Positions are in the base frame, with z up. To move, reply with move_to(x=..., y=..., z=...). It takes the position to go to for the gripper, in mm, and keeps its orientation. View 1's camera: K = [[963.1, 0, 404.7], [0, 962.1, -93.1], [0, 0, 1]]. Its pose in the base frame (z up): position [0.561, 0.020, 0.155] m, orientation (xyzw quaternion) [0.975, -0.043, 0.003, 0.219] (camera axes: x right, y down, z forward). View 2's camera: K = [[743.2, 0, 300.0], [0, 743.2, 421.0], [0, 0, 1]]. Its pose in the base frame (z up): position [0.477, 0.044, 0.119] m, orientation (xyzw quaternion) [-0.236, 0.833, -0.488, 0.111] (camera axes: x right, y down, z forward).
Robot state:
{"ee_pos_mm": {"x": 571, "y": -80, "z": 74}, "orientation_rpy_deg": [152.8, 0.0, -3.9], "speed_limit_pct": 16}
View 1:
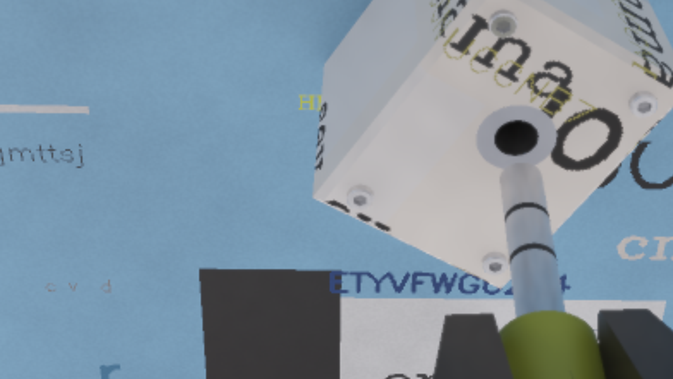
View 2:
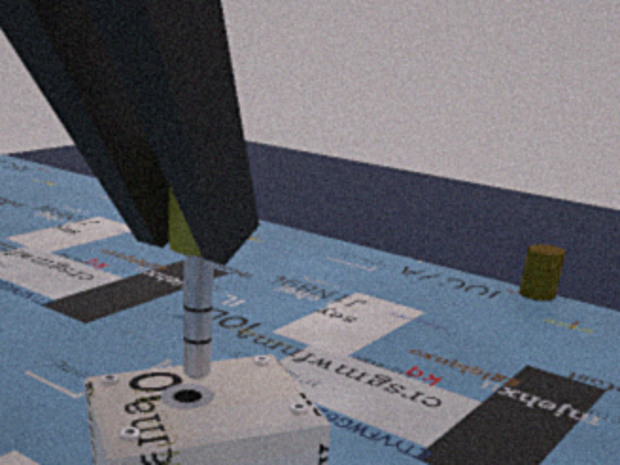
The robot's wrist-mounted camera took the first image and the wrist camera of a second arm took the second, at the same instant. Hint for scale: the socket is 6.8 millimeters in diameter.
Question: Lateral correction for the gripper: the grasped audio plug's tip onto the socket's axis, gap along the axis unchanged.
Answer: move_to(x=571, y=-76, z=74)

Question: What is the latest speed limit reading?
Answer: 16%
